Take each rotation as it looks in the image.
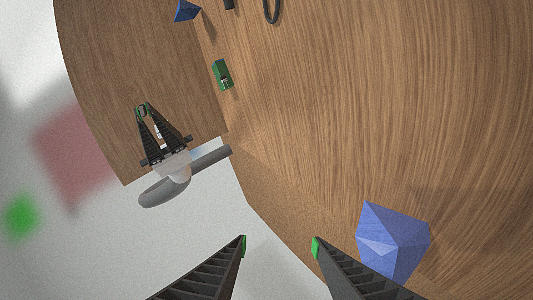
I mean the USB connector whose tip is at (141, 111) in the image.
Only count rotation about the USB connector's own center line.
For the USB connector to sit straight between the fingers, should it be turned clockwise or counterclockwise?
Counterclockwise
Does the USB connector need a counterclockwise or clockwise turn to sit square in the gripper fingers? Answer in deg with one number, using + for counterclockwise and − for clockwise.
+10.1
